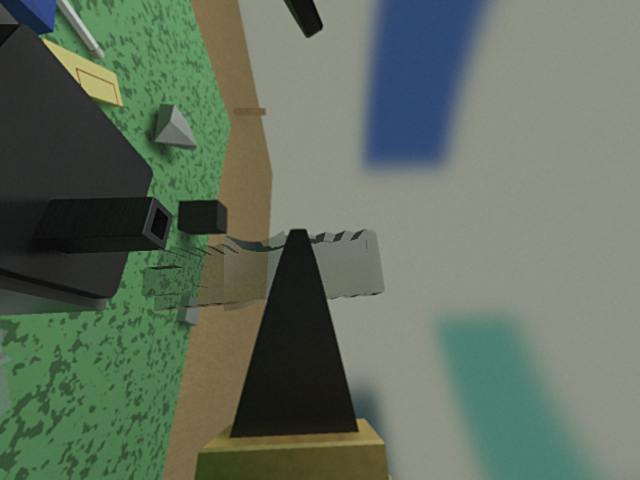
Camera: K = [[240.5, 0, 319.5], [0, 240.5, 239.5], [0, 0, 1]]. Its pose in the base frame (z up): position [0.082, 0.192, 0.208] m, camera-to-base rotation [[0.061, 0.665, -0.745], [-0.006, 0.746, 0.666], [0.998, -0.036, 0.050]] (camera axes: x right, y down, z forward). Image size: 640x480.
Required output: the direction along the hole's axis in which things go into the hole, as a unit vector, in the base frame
[0.00, 0.00, -1.00]
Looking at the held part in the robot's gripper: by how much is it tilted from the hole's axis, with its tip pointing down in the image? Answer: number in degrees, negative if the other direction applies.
2.4
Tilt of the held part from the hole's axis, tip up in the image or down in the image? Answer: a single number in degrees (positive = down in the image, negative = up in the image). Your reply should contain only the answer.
2.4
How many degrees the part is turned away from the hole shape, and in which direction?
11.3° counterclockwise
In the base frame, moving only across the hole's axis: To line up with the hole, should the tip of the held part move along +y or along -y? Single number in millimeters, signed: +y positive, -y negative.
-10.0
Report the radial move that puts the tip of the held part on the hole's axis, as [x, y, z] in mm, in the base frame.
[-19.6, -10.0, 0.0]
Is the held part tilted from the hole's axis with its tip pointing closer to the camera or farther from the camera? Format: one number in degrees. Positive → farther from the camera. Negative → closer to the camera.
-0.7
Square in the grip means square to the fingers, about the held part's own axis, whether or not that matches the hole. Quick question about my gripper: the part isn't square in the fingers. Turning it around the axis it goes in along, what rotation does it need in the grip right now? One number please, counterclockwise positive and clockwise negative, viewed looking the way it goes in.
-11.3°
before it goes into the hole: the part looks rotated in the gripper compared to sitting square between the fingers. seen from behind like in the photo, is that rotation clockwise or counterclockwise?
counterclockwise
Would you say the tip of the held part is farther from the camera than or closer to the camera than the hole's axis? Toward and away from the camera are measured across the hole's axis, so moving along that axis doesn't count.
closer
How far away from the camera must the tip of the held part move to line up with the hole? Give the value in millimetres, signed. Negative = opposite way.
7.5
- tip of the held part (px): [148, 282]
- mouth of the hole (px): [160, 224]
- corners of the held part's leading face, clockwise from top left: [143, 268], [155, 270], [153, 295], [141, 295]
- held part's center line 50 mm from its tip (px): [295, 269]
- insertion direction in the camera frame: [-1.00, 0.04, -0.05]
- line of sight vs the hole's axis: 59.4°
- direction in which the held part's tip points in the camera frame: [-1.00, 0.08, -0.06]
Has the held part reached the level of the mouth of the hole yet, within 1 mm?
yes
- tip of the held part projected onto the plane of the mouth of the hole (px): [147, 282]
